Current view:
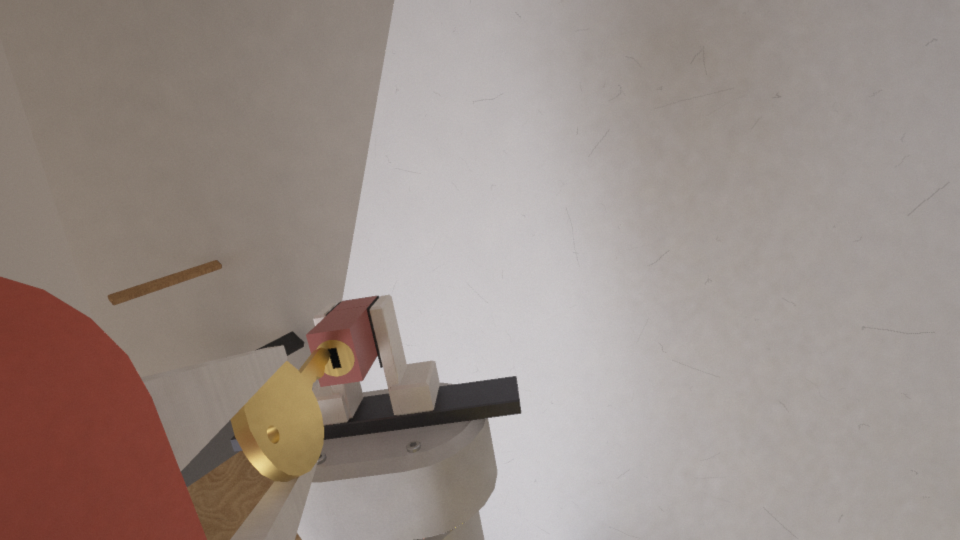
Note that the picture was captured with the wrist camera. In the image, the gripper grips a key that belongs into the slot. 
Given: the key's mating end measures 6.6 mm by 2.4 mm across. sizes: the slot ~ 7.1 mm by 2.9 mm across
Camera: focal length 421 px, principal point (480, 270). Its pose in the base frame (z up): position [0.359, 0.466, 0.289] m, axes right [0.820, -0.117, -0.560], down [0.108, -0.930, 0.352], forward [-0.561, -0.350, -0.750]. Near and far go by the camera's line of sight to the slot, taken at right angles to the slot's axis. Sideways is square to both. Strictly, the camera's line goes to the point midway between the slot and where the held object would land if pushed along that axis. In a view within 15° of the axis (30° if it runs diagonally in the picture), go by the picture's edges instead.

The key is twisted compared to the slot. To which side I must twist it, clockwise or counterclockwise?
Clockwise

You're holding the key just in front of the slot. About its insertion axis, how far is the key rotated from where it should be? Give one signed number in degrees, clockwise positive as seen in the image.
-16°

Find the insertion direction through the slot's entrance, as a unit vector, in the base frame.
[-0.55, -0.12, -0.82]

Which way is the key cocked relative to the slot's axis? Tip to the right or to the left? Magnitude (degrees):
3° left

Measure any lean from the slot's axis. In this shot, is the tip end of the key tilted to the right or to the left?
It's tilted to the left.

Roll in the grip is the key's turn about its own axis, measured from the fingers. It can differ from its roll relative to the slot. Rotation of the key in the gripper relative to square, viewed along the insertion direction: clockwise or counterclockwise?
Counterclockwise

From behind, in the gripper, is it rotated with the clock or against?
against

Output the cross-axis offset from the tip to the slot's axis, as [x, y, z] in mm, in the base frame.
[2.2, -1.9, -1.2]

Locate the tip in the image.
(325, 353)

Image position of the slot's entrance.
(334, 358)

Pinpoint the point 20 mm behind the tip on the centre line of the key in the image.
(303, 385)

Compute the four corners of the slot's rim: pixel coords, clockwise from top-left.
(327, 348), (336, 347), (341, 367), (332, 368)

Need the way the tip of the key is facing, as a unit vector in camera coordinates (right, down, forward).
[-0.06, -0.23, 0.97]

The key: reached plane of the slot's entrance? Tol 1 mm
Yes

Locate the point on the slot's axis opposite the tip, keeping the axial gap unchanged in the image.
(334, 358)

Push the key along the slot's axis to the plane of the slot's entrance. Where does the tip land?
(325, 353)

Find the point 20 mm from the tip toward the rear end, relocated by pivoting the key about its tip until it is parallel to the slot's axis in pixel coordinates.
(297, 386)
